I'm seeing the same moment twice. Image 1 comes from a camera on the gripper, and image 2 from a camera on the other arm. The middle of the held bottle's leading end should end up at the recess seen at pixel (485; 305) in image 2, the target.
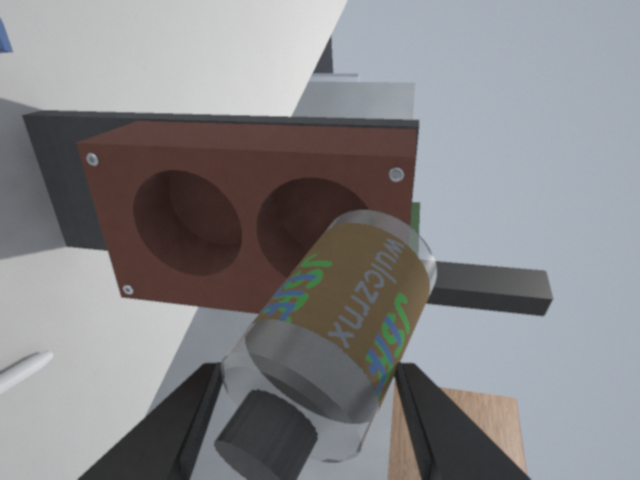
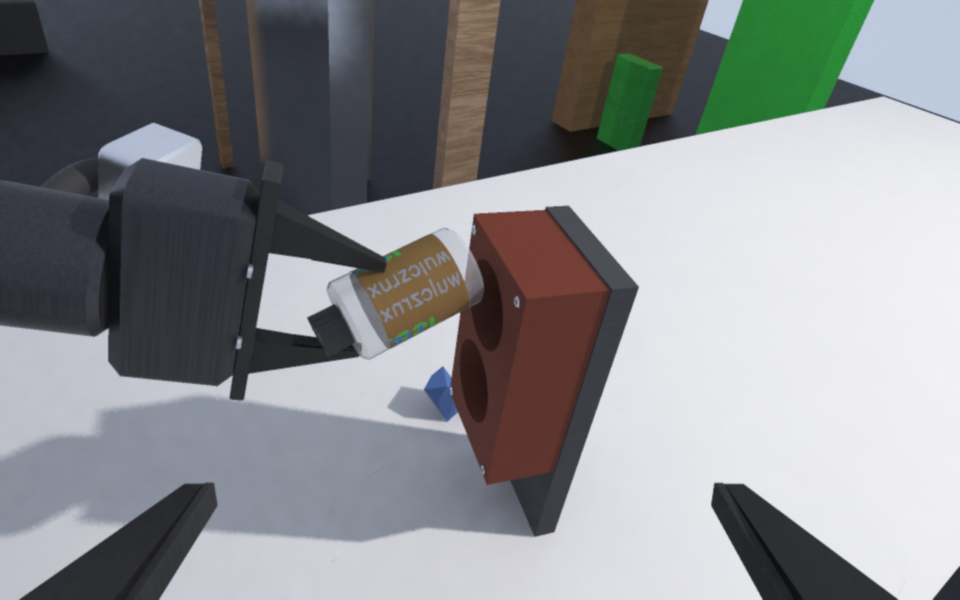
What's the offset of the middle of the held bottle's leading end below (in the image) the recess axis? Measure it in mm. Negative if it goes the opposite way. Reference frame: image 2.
-20
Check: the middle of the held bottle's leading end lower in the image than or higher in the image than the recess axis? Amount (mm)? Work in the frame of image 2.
higher, 20 mm
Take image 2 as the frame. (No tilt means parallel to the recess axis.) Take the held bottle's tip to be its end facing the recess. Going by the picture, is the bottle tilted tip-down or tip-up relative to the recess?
tip-up
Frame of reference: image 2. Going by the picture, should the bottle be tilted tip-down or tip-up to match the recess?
tip-down
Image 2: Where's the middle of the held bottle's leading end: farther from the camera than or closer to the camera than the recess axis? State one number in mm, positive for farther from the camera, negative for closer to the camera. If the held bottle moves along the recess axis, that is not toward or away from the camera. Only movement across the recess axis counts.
-13
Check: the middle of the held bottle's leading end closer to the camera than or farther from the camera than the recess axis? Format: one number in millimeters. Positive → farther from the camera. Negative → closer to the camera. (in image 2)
-13
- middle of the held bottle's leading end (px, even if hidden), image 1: (380, 255)
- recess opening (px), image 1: (315, 236)
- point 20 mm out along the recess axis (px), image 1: (301, 266)
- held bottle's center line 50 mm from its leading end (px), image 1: (298, 389)
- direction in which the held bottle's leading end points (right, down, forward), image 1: [0.47, -0.59, 0.66]
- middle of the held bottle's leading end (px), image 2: (464, 263)
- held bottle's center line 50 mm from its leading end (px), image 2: (360, 315)
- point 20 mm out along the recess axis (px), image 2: (443, 309)
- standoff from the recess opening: 12 mm
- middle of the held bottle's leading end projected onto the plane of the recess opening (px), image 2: (491, 261)
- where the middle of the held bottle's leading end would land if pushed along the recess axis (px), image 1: (383, 237)
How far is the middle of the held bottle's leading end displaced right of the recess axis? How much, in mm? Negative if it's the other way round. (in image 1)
22
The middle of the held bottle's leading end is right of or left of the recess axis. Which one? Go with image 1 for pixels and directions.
right
